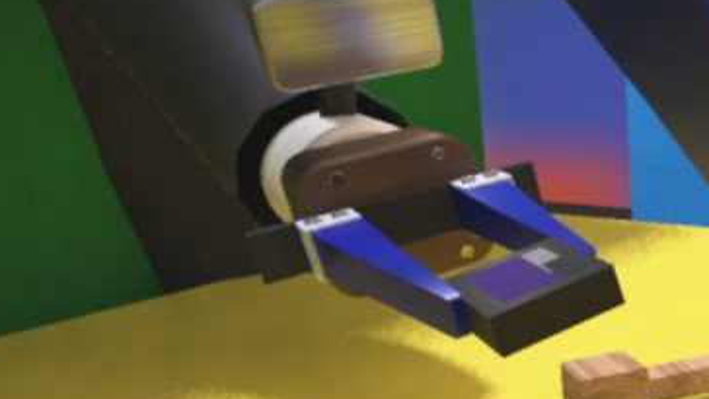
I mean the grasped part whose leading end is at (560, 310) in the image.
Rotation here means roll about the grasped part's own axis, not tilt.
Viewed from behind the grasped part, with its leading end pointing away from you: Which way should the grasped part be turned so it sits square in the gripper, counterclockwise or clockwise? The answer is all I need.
counterclockwise
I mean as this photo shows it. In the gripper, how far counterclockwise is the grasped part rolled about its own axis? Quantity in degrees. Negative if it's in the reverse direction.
4
